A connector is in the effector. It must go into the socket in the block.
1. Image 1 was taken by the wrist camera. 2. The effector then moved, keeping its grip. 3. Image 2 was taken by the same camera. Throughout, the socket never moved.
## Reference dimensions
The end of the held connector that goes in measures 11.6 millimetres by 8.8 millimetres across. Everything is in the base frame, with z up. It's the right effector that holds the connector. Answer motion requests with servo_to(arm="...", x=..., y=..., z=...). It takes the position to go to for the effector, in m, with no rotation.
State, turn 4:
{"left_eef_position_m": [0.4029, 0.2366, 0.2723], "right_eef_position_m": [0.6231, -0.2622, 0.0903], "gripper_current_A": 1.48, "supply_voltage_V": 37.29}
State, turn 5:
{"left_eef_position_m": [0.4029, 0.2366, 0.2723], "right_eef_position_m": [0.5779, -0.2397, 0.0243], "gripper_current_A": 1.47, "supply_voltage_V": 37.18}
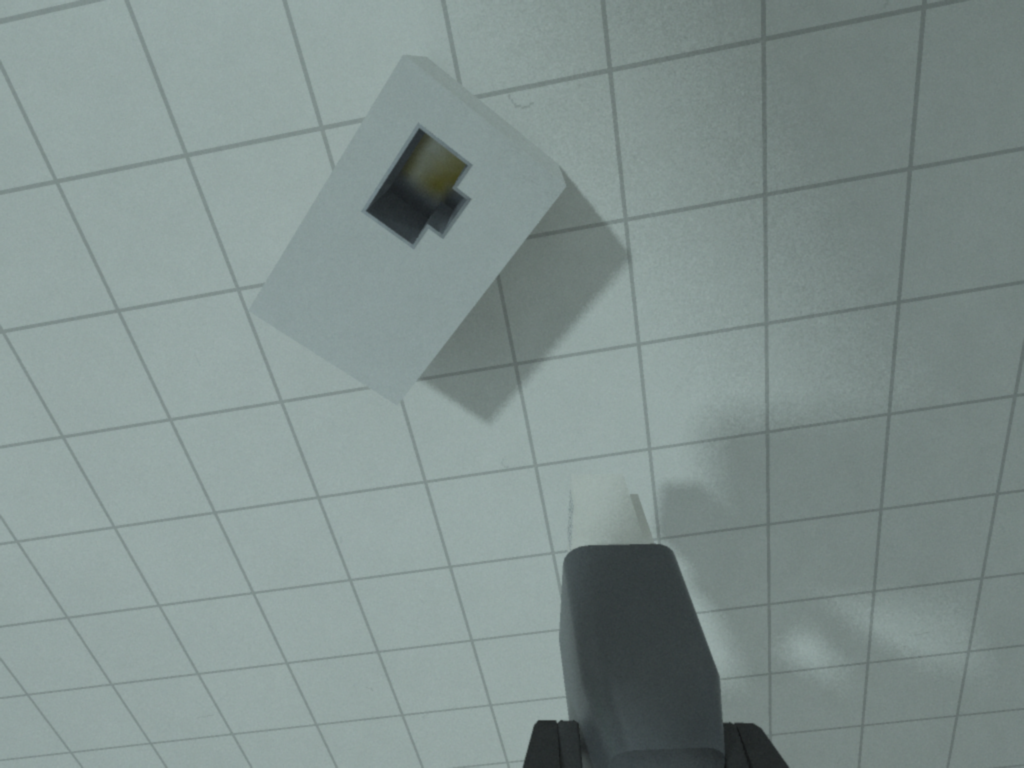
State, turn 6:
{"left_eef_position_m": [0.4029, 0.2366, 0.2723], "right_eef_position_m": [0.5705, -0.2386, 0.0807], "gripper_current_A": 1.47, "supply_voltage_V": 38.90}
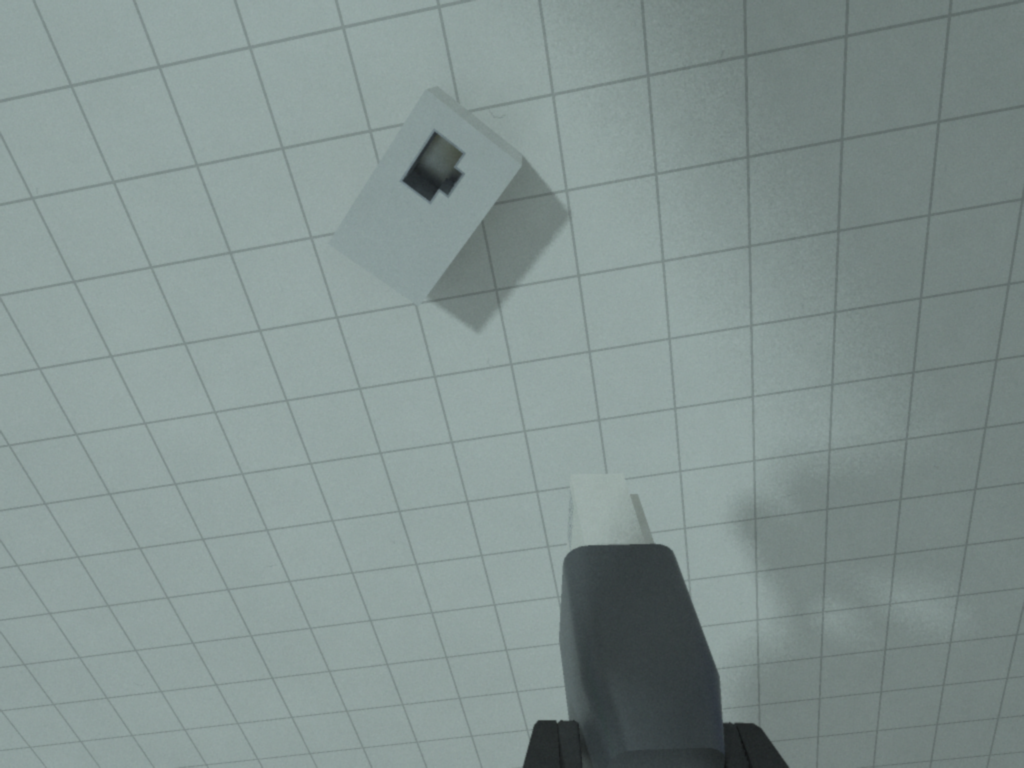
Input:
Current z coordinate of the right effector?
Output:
0.0807 m
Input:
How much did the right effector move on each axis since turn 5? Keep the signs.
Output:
[-0.0074, 0.0011, 0.0564]
